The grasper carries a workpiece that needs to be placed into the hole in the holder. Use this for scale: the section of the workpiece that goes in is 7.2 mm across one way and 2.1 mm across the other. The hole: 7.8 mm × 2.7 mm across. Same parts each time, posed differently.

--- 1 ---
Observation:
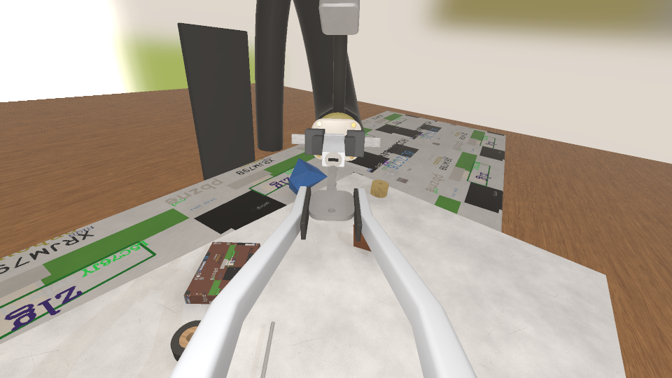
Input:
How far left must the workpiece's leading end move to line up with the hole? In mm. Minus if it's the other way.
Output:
0
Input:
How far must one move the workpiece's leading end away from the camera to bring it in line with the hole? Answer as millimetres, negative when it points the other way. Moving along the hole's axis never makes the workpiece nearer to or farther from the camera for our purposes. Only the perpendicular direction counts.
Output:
0
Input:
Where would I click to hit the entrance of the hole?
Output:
(333, 159)

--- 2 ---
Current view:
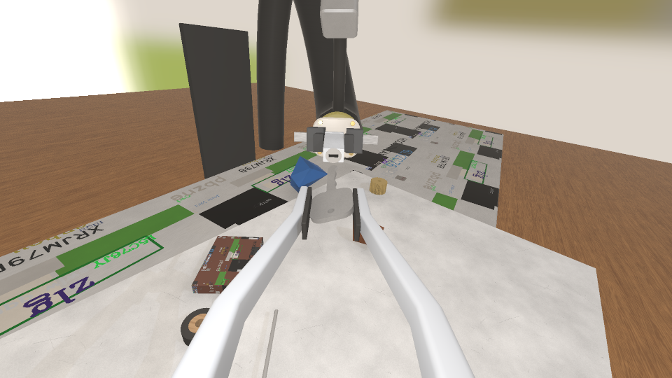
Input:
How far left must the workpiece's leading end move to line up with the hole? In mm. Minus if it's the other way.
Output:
0
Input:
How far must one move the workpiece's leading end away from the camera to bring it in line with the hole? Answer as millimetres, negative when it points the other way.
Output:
4
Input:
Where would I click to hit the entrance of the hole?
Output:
(333, 155)
